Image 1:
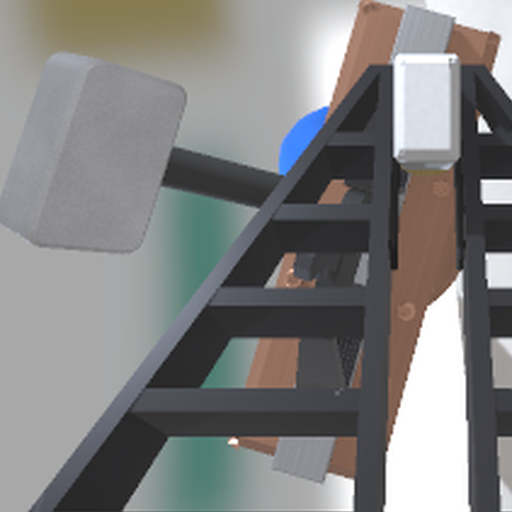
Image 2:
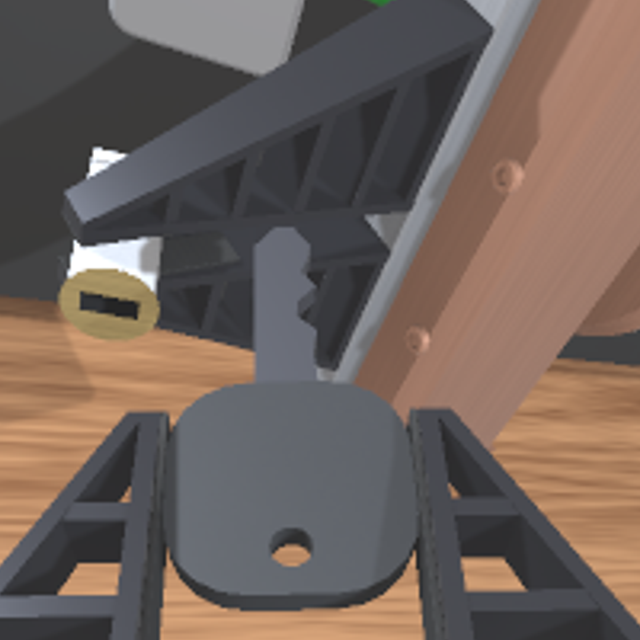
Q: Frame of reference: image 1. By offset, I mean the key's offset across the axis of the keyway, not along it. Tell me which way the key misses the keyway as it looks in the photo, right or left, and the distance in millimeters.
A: Left, 17.9 millimeters
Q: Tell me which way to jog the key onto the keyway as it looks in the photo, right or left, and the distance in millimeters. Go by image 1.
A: Right, 17.9 millimeters
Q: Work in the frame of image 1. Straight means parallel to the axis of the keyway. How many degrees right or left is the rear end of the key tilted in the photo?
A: 3° right.
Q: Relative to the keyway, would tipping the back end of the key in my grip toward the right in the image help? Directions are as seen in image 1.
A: No
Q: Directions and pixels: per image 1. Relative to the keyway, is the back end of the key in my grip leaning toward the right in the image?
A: Yes
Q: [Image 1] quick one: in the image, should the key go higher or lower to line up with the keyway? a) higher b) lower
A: a
